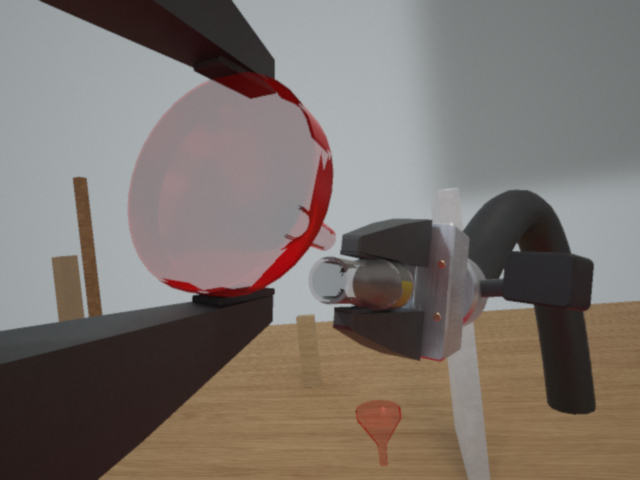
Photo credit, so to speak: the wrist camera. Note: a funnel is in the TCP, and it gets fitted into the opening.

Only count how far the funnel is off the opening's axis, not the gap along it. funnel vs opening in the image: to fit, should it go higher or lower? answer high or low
low

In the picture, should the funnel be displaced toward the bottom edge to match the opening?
Yes

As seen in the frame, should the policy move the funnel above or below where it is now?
Below

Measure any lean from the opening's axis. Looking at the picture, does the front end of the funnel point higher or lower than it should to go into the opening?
lower

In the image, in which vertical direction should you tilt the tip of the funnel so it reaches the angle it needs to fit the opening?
Up

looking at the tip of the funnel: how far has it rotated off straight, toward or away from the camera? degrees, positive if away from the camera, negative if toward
+3°

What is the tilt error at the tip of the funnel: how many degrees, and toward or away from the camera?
3° away from the camera

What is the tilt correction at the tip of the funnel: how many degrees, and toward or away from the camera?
3° toward the camera
